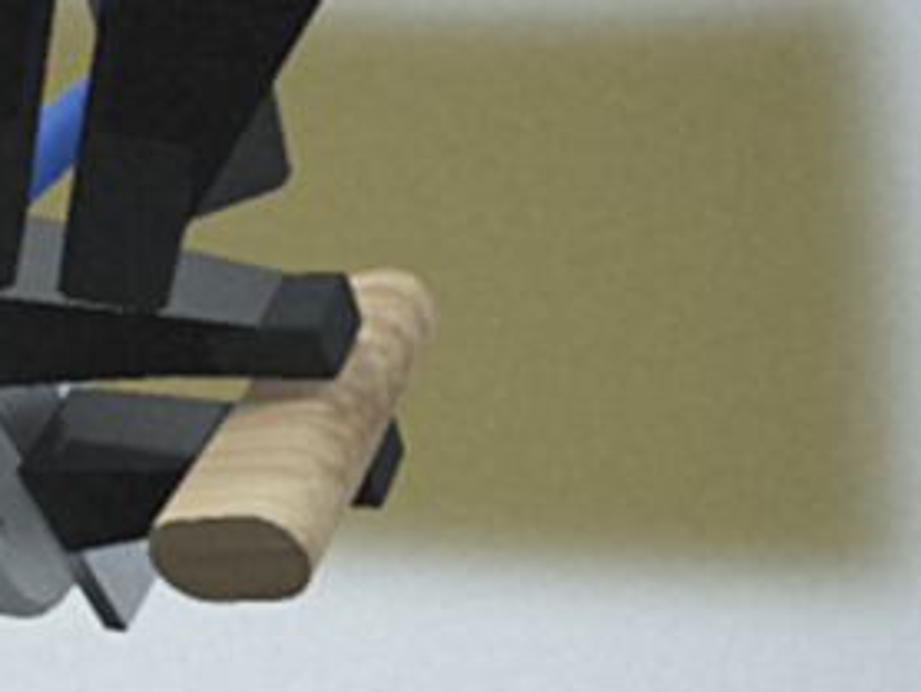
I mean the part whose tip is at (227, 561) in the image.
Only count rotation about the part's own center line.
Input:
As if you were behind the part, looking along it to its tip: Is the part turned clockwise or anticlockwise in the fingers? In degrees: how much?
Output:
6° clockwise
